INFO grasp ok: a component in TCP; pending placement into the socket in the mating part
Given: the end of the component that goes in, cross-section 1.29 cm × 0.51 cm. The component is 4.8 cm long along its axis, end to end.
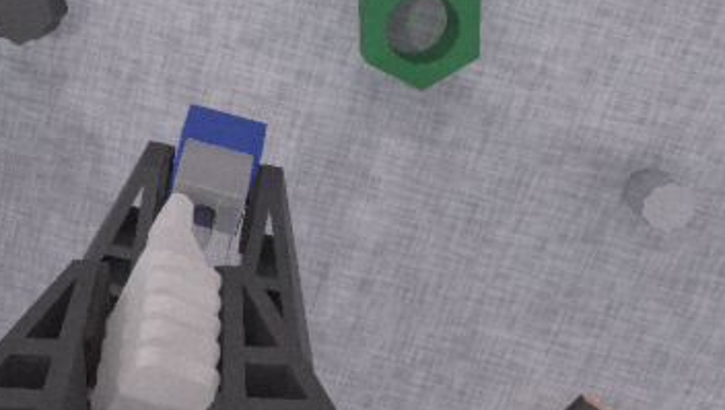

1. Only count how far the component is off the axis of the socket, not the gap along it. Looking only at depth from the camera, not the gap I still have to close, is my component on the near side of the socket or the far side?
It's on the near side.
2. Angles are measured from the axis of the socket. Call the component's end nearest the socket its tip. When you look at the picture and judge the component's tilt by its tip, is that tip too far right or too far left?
The tip is too far left.
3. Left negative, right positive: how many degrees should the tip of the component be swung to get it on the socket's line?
7°
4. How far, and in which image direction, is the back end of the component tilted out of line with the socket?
7° to the right
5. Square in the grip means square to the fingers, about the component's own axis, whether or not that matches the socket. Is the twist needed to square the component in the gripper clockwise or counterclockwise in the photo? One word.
counterclockwise
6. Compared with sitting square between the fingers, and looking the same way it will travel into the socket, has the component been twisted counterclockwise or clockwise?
clockwise
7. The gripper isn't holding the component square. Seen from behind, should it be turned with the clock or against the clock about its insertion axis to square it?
It should be turned against the clock.
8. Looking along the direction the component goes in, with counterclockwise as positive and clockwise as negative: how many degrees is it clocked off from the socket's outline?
-16°
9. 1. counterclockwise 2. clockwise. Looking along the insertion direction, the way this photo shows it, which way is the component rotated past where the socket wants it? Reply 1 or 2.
2
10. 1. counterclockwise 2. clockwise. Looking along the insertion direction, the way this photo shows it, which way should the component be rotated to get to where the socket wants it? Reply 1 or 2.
1
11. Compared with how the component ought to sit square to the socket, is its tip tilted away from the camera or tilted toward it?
Away from the camera
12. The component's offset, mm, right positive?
-6.3 mm
